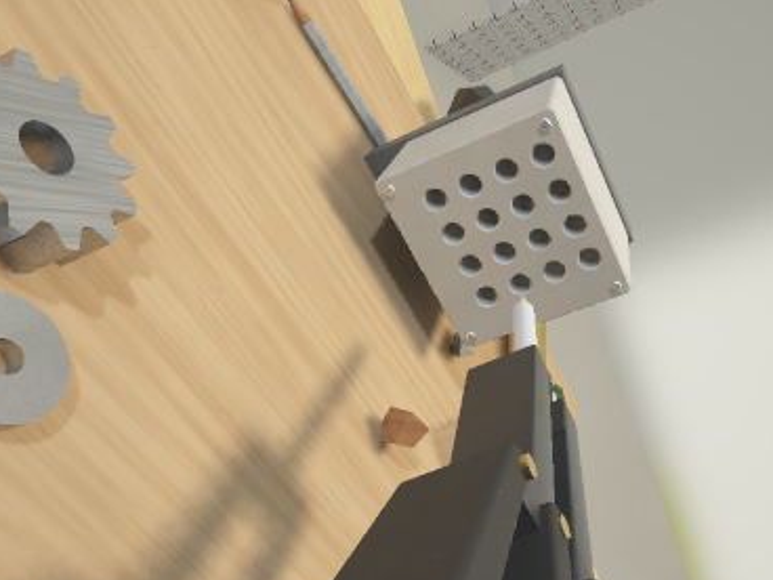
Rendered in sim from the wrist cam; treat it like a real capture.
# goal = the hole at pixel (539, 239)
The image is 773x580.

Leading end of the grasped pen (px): [522, 297]
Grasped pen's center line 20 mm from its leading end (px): [523, 320]
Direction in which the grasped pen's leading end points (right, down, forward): [-0.03, -0.38, 0.92]
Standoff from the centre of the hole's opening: 30.1 mm
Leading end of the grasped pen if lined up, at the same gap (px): [532, 274]
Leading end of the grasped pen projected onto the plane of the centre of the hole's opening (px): [529, 261]
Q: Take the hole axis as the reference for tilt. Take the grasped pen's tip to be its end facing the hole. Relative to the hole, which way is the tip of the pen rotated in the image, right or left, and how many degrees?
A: Left, 5 degrees
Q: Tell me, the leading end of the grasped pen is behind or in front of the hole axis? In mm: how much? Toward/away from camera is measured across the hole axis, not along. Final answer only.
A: 10.1 mm behind
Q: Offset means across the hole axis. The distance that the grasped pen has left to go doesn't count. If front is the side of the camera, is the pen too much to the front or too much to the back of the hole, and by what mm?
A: Too much to the back, 10.1 mm.
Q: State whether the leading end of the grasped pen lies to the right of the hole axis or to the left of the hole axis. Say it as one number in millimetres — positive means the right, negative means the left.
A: -2.1
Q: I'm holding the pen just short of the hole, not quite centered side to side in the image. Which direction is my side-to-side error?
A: Leftward.
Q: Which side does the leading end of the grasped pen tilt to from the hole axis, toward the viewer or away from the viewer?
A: Away
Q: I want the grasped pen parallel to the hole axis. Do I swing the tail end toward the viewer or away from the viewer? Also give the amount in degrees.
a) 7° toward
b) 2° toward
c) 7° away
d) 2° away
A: c
